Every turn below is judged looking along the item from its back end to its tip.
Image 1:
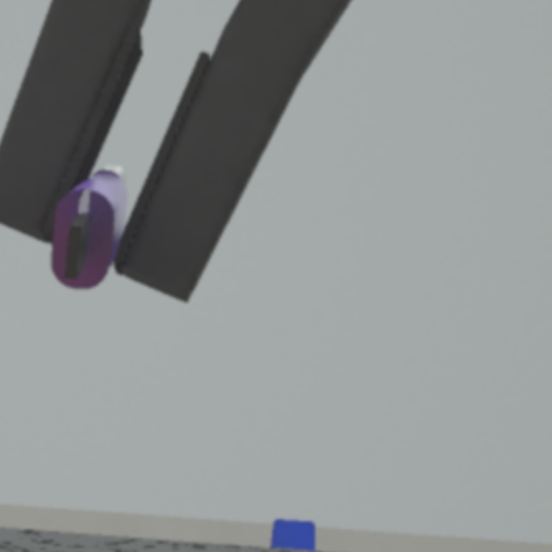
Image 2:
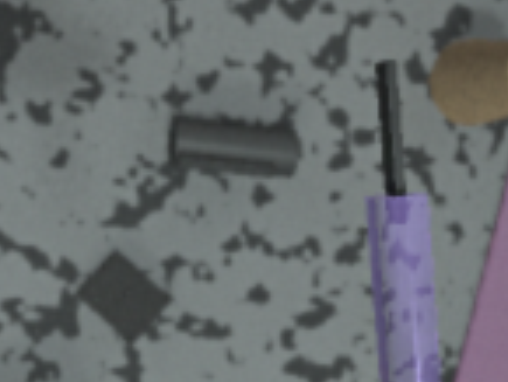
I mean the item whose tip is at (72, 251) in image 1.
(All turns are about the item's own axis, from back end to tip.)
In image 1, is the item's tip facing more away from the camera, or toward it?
Toward
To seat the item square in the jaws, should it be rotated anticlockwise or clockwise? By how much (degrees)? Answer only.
Anticlockwise, 16°
